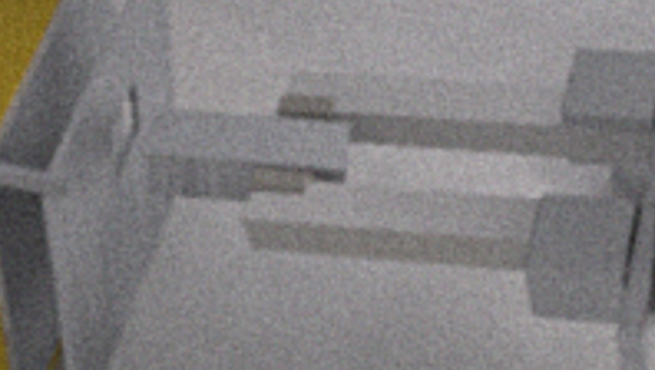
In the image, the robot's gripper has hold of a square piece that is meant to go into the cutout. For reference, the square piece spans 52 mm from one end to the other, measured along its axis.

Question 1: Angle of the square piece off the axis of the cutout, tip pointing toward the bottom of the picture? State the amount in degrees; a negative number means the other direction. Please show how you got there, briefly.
Tip at [149, 150]
50 mm back along its center line: [337, 165]
If it were straight, that would be at [332, 185]
The difference has a component of 20.8 px toward the top of the picture
At about 3.81 px/mm, that's 20.8 / 3.81 = 5.5 mm
Its back end leans asin(5.5 / 50) = 6° that way, so its tip points toward the bottom of the picture
Final answer: 6
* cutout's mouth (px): [126, 130]
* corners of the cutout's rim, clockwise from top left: [135, 78], [139, 128], [116, 181], [111, 132]
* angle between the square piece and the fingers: 15°
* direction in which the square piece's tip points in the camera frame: [-1.00, -0.08, 0.03]
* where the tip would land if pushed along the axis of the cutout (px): [121, 144]
